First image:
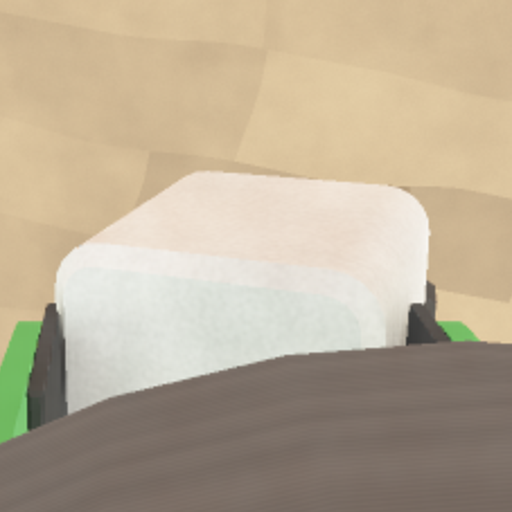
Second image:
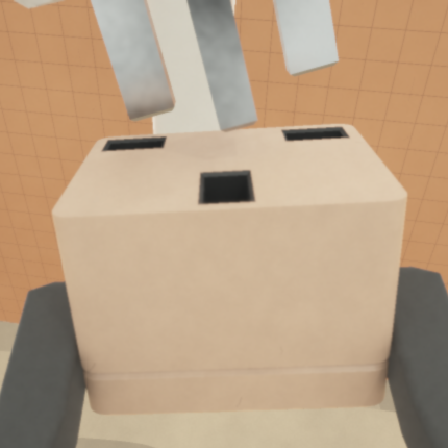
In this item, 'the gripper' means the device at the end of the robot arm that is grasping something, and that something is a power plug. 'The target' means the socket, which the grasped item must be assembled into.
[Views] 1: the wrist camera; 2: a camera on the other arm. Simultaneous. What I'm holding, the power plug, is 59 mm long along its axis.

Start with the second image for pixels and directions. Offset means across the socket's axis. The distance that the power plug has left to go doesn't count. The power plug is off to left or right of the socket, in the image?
Right

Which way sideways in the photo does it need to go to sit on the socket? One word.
left

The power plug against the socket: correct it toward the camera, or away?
toward the camera

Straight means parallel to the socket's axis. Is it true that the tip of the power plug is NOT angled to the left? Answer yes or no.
yes

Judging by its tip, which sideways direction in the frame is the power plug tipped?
Right
